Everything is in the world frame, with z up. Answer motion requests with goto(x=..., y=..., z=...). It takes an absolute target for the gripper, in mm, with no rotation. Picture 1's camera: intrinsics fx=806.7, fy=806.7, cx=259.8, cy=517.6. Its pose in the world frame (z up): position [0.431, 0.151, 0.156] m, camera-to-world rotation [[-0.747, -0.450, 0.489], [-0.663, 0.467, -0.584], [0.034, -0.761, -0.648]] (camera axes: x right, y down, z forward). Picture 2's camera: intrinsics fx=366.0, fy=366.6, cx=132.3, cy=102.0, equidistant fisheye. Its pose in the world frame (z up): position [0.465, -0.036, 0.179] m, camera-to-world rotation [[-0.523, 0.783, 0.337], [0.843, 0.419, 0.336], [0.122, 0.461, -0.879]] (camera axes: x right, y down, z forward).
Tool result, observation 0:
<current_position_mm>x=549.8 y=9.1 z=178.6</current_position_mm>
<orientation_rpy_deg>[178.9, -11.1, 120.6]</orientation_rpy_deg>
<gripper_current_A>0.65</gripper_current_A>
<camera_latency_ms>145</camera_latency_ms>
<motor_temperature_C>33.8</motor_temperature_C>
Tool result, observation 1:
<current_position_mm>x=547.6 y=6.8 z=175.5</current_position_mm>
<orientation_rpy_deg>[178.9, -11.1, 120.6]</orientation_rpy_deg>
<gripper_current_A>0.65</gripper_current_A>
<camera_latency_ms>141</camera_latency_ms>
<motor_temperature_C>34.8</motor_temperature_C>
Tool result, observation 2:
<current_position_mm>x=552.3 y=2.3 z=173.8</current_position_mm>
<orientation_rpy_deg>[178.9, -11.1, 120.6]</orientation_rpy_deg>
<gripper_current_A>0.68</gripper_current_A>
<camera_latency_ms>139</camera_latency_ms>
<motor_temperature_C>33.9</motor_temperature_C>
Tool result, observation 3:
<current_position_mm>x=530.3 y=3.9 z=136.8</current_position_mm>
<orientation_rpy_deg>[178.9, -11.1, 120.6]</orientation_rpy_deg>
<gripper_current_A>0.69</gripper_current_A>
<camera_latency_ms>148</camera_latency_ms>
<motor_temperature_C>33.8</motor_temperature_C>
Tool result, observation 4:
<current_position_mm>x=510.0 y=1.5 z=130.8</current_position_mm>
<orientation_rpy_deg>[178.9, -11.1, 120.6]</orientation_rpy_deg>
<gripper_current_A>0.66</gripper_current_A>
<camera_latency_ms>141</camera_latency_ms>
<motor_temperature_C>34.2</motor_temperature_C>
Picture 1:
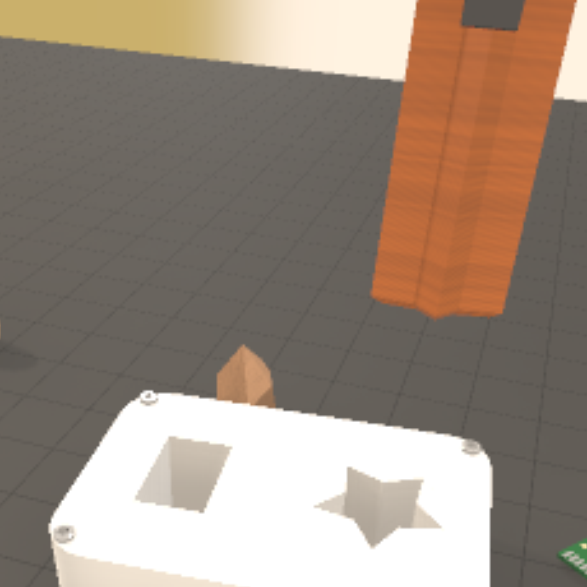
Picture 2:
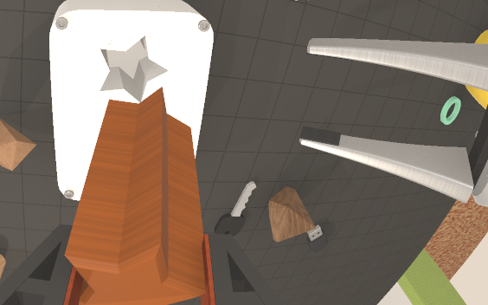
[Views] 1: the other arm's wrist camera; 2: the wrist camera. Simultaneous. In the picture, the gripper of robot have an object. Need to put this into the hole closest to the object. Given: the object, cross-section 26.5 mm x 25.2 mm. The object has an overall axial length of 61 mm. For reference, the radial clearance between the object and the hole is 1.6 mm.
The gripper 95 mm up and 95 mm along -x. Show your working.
Now at x=510.0 y=1.5 z=130.8
Move by x=-95.0 y=0.0 z=95.0
x: 510.0 - 95.0 = 415.0
y: 1.5 + 0.0 = 1.5
z: 130.8 + 95.0 = 225.8
Answer: goto(x=415.0, y=1.5, z=225.8)

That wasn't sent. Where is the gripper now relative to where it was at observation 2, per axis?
x=-42.3 y=-0.8 z=-43.0

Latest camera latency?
141 ms

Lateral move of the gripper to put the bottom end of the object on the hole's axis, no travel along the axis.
goto(x=512.9, y=5.2, z=130.8)
